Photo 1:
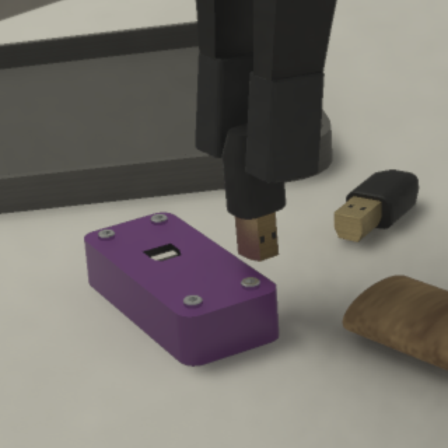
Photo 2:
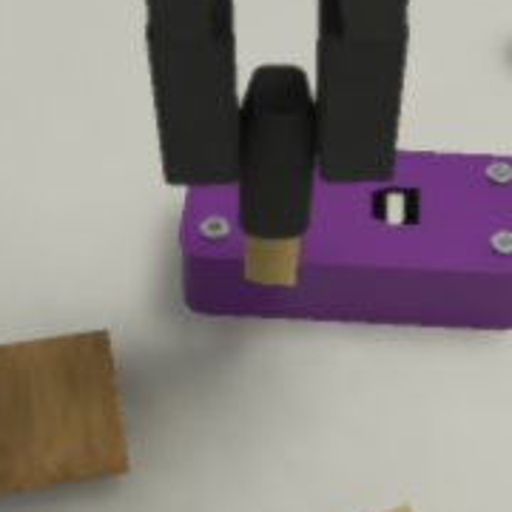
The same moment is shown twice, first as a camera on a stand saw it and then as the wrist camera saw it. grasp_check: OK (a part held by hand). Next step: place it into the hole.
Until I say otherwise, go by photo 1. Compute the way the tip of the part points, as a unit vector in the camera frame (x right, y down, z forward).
[0.14, 0.94, 0.30]
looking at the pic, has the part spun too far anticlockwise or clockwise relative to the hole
anticlockwise
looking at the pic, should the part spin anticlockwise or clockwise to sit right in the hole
clockwise
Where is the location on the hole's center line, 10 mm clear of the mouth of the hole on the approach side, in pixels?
x=160, y=216
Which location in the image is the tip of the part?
x=260, y=254
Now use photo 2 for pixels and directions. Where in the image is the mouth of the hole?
x=395, y=205
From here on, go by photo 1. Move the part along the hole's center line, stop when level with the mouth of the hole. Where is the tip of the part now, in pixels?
x=260, y=262
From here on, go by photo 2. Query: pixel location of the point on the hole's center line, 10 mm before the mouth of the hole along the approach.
x=400, y=156
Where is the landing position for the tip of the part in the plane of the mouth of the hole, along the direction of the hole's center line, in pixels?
x=269, y=276
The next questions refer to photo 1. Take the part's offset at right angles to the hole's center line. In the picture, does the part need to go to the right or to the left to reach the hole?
It needs to go to the left.
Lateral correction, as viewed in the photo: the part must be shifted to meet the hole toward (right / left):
Left
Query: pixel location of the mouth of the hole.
x=163, y=252
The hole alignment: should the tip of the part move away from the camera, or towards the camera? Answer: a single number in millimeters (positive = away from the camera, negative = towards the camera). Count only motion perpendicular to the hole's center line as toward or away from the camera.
8
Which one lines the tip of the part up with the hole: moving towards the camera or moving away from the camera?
away
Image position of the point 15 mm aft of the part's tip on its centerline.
x=255, y=197
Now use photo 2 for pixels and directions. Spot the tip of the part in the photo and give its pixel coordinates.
x=269, y=265
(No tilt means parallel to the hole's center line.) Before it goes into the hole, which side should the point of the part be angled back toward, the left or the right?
It should be angled back toward the right.
